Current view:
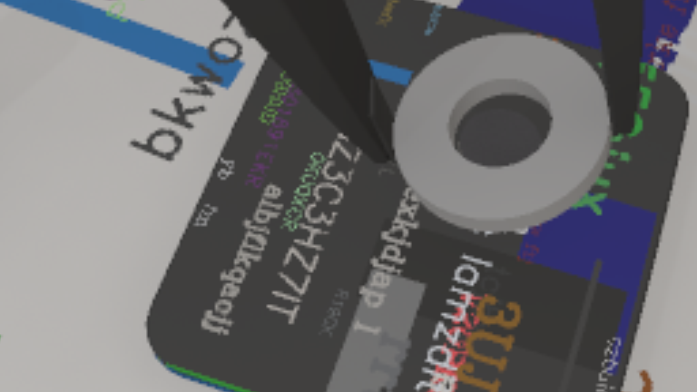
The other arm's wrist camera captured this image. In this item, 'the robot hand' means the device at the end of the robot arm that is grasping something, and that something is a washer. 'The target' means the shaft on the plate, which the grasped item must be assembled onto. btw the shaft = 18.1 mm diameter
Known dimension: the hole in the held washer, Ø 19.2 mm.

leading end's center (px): (504, 136)
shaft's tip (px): (501, 143)
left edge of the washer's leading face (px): (402, 131)
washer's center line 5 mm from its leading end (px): (499, 122)
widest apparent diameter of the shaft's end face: 83 px
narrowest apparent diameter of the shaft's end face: 70 px
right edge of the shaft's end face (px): (541, 151)
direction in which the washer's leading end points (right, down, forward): [0.29, 0.42, 0.86]
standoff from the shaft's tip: 31.4 mm
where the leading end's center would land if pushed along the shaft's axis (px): (489, 216)
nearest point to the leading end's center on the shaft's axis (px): (516, 58)

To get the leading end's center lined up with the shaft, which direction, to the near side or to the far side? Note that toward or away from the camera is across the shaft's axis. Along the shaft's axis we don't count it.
far side

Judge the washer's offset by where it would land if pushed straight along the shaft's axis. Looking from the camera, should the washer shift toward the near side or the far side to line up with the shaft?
Far side

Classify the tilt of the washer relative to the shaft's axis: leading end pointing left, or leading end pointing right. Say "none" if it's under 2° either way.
right
